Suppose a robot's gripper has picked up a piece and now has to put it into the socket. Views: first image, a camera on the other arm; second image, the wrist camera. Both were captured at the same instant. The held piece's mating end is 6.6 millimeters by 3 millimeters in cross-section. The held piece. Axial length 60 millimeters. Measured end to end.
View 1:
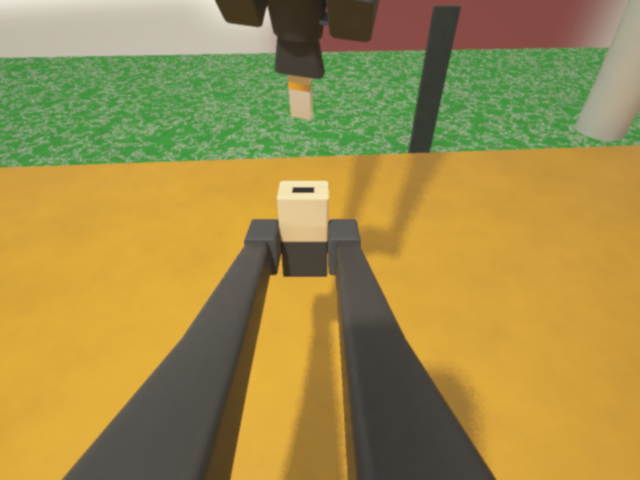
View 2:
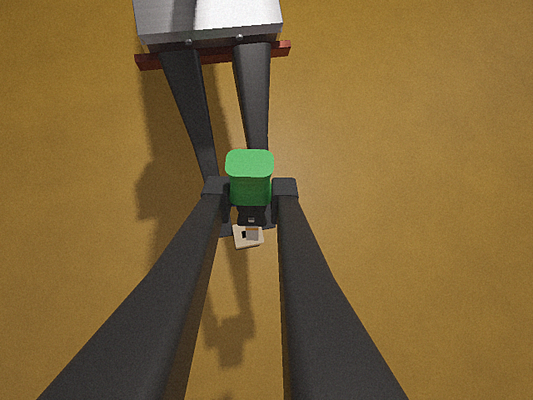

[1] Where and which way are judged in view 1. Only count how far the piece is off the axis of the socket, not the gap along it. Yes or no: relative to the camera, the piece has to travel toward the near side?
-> Yes
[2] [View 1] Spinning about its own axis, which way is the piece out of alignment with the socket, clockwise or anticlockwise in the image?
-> It's out clockwise.
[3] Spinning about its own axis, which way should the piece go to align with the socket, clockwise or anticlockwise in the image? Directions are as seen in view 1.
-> It should go anticlockwise.
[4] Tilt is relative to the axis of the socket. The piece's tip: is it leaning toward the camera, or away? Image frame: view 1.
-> away
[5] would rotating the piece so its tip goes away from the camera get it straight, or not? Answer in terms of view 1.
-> no
